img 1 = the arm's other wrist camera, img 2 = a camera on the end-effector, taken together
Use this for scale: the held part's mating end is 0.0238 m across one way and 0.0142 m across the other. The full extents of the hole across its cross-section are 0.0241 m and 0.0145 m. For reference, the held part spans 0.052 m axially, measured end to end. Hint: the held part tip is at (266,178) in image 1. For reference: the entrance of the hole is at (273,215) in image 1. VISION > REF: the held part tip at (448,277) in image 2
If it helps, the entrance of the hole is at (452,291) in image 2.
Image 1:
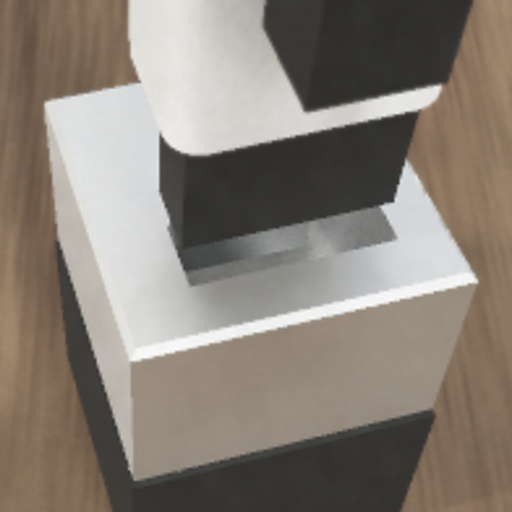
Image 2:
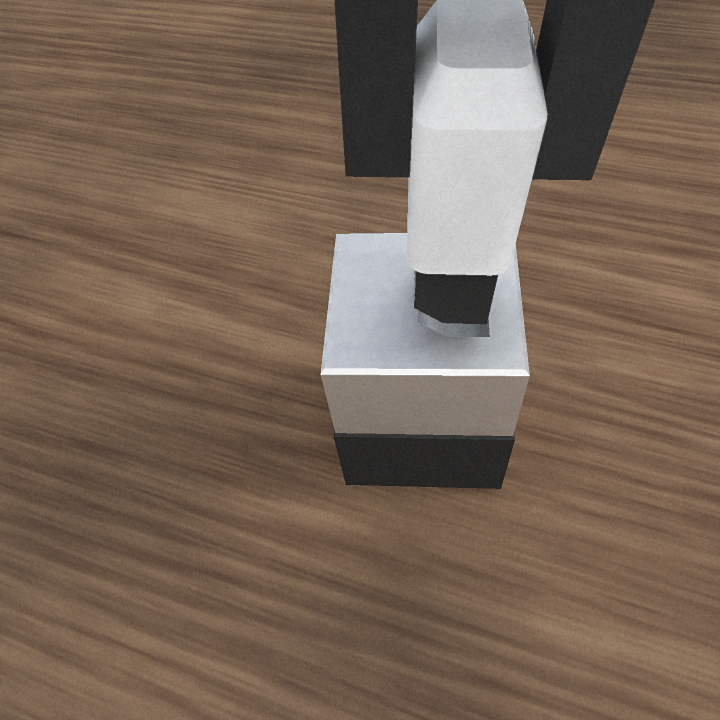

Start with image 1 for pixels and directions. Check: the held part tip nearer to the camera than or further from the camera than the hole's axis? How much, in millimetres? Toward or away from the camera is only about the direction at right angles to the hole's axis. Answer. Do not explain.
1 mm further
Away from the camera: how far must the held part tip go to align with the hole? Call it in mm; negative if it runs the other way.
-1
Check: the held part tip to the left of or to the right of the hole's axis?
Left
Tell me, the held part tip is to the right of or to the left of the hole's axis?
Left
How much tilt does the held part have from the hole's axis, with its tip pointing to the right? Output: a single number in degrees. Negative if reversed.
-1
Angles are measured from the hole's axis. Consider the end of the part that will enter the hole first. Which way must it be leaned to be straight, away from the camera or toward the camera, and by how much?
Toward the camera, 3°
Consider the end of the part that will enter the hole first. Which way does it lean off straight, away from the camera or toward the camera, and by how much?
Away from the camera, 3°
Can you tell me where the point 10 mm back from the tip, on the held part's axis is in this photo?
(275,114)
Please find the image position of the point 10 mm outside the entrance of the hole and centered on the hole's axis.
(281,153)
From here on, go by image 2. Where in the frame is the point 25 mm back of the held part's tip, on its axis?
(461,181)
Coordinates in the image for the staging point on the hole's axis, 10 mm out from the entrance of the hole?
(454,258)
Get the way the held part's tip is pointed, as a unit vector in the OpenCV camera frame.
[0.03, 0.55, 0.83]
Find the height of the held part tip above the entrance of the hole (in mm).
5
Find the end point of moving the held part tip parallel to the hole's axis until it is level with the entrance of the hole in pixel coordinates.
(447,294)
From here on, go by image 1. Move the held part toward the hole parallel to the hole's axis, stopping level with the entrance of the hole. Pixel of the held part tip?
(262,211)
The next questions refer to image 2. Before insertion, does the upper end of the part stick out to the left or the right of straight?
right
